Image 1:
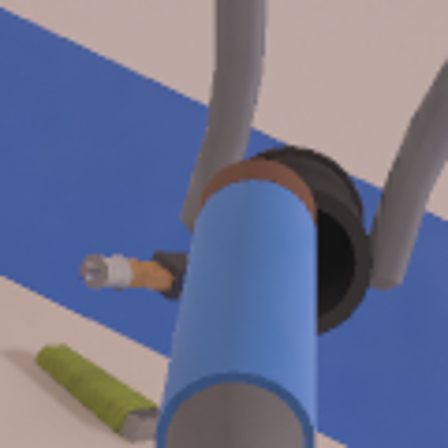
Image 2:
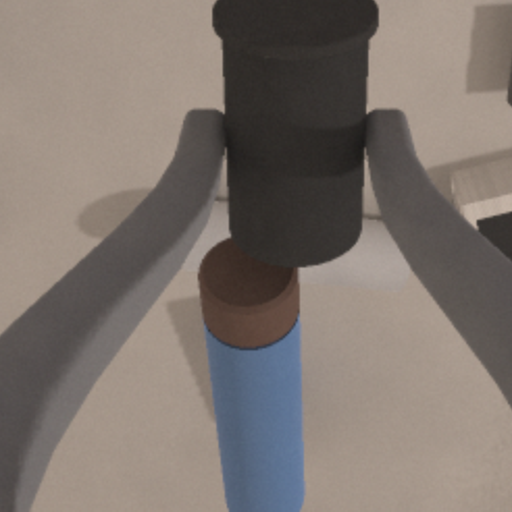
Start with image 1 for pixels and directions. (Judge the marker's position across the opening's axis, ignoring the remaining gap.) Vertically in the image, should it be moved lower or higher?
Lower
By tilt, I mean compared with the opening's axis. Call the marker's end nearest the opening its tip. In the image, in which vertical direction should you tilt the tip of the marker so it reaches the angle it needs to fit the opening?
Down
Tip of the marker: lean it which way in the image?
Left
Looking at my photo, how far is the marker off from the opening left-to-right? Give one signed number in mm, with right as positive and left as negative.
-6 mm
